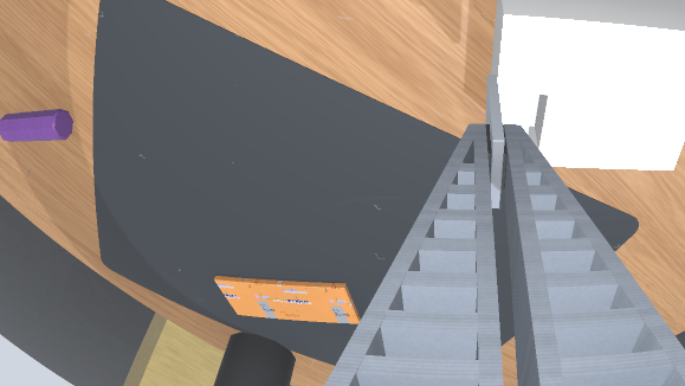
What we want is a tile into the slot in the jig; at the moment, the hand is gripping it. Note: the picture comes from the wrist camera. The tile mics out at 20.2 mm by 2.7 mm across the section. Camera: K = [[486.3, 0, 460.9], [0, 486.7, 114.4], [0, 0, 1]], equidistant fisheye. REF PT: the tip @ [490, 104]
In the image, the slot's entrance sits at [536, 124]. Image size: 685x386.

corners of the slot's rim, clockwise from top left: [534, 95], [548, 96], [538, 151], [525, 150]
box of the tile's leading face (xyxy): [484, 74, 496, 133]
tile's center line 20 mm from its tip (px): [493, 140]
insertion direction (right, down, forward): [0.02, -0.56, 0.83]
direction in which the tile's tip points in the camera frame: [0.01, -0.49, 0.87]
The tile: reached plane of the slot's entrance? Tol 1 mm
no
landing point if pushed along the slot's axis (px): [490, 95]
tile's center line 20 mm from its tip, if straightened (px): [492, 145]
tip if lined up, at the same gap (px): [538, 134]
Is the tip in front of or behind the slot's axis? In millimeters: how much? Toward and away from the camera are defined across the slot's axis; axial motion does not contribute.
in front, 13 mm
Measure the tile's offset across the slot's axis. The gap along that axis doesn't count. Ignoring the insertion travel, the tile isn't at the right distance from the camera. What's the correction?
Move it farther from the camera.
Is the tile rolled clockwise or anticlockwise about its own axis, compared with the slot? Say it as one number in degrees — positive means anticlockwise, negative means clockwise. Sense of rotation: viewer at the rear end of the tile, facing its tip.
+2
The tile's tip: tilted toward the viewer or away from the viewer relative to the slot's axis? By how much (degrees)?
away, 5°
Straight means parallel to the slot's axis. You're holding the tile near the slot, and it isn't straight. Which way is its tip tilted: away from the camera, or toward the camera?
away
